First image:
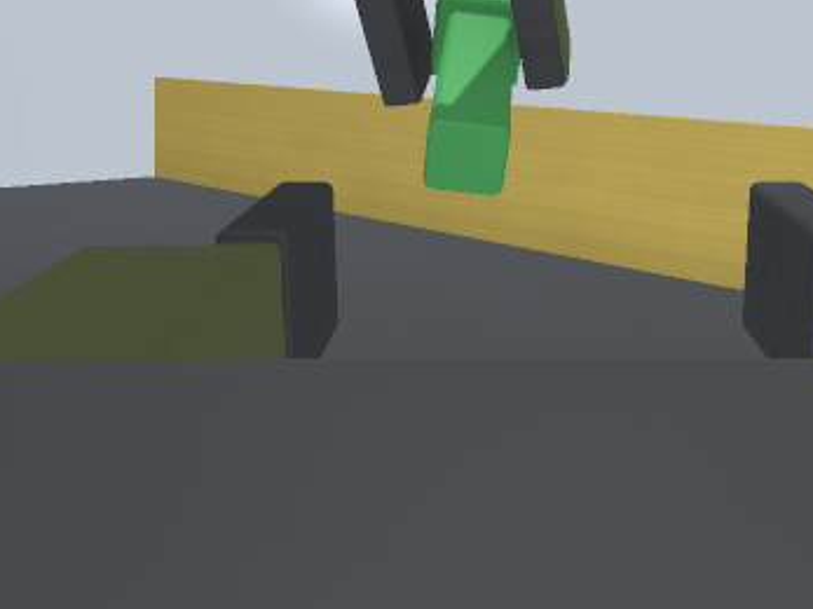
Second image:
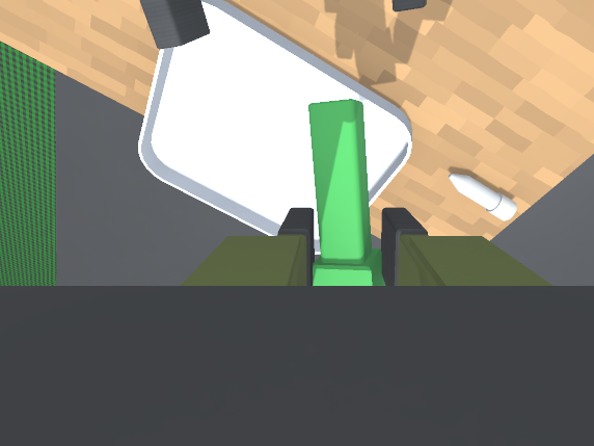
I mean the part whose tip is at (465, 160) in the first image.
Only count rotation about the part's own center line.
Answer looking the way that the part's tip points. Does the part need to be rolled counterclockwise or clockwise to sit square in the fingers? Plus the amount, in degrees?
Clockwise, 18°

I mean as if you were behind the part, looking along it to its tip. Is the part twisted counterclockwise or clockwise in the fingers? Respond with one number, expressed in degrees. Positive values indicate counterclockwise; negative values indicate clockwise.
18
